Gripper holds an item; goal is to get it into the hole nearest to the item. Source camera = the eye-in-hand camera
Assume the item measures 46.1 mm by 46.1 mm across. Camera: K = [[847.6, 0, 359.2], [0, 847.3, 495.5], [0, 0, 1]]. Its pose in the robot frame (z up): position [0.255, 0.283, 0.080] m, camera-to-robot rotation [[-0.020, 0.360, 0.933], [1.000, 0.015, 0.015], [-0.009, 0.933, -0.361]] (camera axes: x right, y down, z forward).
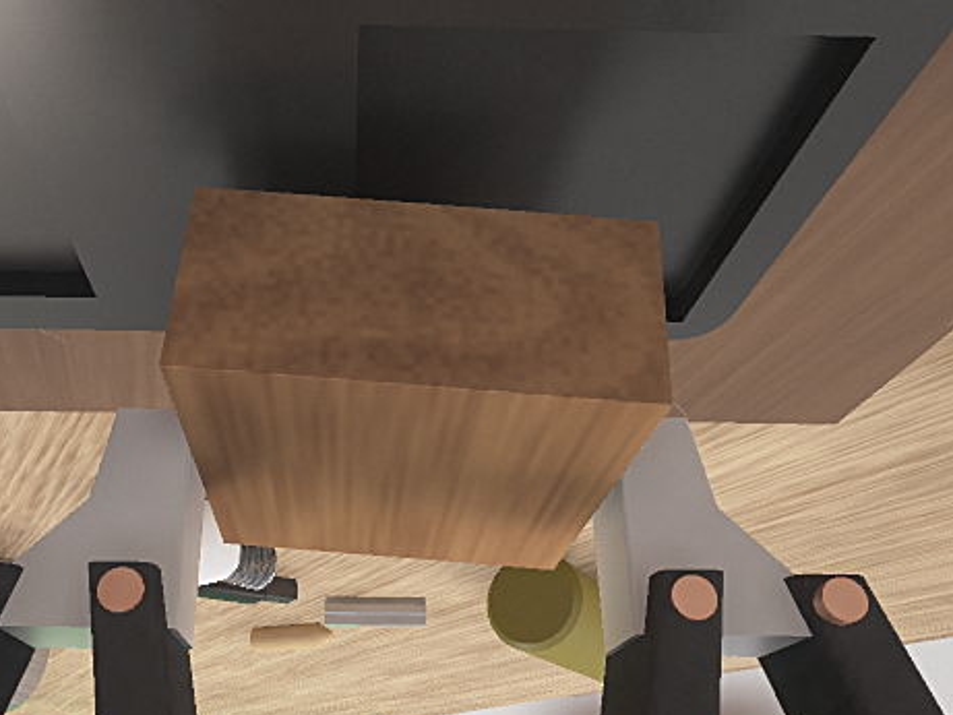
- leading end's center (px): [408, 335]
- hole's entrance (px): [557, 207]
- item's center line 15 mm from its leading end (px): [401, 442]
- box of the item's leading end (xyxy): [195, 185, 658, 436]
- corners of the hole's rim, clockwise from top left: [358, 24], [876, 36], [682, 322], [352, 316]
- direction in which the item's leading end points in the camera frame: [0.08, -0.91, 0.40]
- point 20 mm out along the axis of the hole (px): [571, 357]
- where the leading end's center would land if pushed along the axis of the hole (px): [407, 266]
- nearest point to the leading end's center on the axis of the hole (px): [564, 281]
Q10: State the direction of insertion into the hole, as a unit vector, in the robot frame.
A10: [0.00, 0.00, -1.00]
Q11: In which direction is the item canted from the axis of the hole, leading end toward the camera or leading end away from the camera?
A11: away
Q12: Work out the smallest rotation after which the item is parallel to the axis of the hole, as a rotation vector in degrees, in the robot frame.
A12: [-4, 2, 0]
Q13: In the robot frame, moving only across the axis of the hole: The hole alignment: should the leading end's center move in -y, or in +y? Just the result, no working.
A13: +y
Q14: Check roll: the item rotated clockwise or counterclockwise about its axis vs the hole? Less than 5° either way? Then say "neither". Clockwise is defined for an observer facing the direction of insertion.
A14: neither
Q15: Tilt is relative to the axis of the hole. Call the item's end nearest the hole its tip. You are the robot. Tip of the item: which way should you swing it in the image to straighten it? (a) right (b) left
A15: b
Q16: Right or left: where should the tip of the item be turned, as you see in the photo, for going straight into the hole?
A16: left
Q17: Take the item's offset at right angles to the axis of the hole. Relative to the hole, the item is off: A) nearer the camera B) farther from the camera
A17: B
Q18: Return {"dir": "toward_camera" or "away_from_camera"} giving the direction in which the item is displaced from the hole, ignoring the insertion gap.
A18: {"dir": "away_from_camera"}
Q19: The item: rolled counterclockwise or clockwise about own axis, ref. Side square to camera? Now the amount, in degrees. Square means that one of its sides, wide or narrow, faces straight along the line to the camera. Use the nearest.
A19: 2° clockwise
